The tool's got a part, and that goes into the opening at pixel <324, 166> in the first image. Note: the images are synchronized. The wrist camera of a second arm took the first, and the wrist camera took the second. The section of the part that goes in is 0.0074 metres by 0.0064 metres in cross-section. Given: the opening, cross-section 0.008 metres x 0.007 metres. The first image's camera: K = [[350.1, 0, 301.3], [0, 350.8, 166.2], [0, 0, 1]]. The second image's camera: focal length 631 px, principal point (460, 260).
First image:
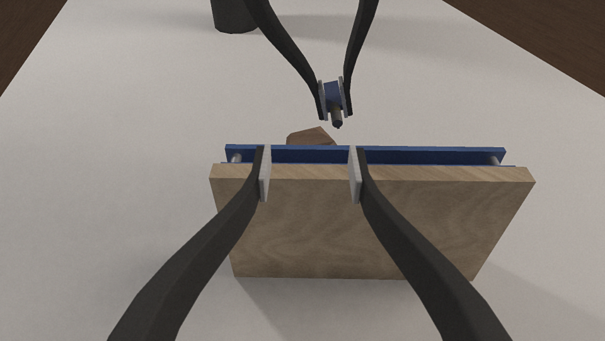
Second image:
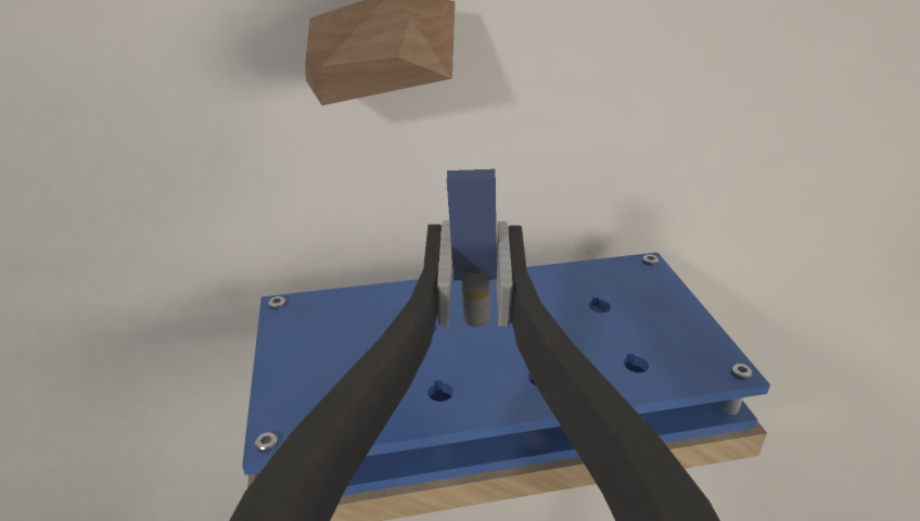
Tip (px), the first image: (337, 123)
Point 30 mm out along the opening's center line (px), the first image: (322, 132)
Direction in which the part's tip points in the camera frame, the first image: [0.04, 0.74, -0.67]
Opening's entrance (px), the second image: (440, 392)
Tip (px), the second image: (477, 318)
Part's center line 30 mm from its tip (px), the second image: (472, 214)
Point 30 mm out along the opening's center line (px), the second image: (438, 303)
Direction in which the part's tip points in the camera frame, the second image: [0.05, 0.78, 0.63]
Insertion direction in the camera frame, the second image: [0.00, 0.84, 0.55]
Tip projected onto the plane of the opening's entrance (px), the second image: (475, 405)
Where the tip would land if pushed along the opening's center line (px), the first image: (340, 157)

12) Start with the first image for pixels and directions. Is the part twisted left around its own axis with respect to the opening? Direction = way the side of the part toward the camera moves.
Yes

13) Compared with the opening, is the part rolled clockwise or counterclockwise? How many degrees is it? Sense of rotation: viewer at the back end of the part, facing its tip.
Clockwise, 12°

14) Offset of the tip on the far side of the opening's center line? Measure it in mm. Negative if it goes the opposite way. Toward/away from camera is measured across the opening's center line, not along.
-5.9

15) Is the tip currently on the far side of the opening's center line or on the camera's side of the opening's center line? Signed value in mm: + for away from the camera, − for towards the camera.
-5.9

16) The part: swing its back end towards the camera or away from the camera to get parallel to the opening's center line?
Away

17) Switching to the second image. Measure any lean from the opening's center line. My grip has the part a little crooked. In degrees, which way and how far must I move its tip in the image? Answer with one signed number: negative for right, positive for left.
3°

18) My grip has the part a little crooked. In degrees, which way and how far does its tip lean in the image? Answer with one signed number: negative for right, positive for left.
-3°
